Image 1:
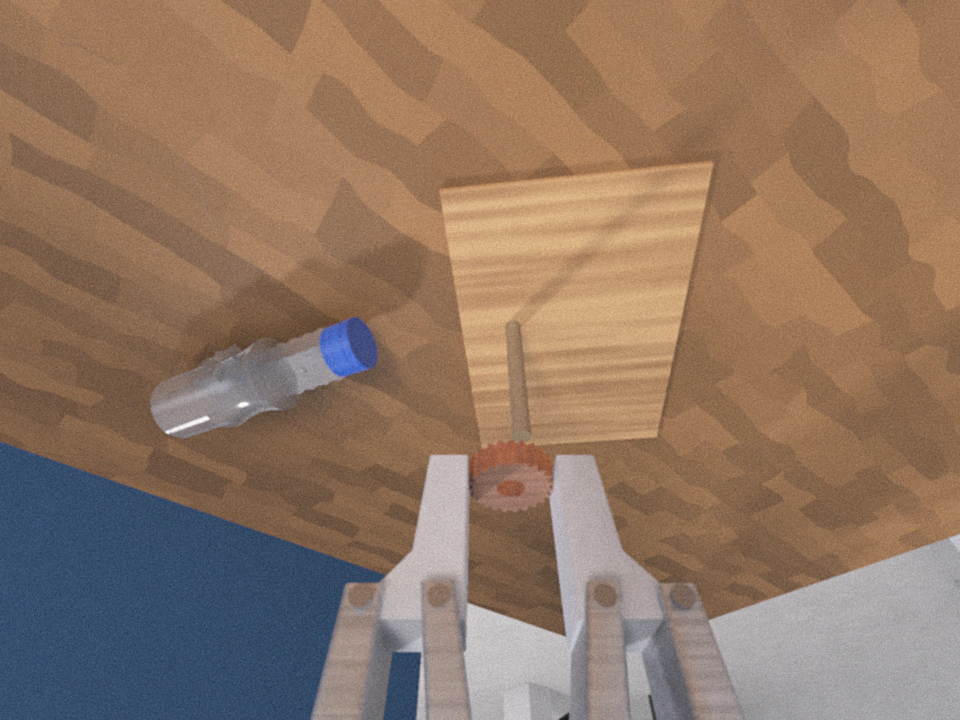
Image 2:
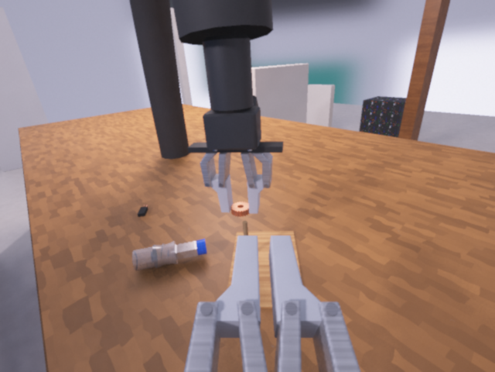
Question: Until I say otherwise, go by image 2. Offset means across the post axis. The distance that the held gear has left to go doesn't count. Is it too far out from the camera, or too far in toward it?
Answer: Too far out from the camera, 3.1 mm.

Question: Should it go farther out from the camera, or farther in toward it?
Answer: Farther in toward the camera, 3.1 mm.

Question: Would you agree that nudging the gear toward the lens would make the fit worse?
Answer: No

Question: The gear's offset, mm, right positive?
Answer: -3.5 mm

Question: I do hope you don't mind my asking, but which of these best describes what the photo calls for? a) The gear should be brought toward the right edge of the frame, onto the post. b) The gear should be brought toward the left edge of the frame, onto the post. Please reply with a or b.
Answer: a

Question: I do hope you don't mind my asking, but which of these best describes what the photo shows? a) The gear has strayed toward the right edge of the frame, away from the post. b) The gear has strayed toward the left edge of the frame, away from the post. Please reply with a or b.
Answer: b
